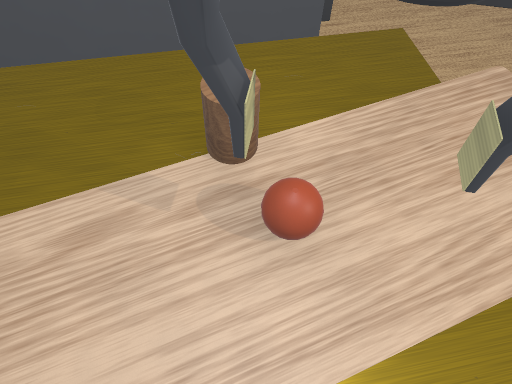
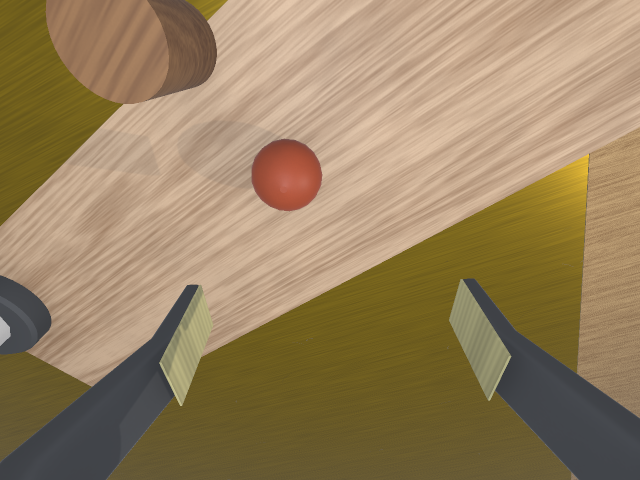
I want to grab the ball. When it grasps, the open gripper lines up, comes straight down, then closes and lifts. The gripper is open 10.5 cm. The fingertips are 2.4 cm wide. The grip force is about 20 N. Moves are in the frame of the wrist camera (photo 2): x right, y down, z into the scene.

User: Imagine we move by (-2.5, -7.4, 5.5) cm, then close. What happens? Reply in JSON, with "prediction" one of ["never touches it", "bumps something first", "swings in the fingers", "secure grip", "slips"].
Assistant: {"prediction": "secure grip"}
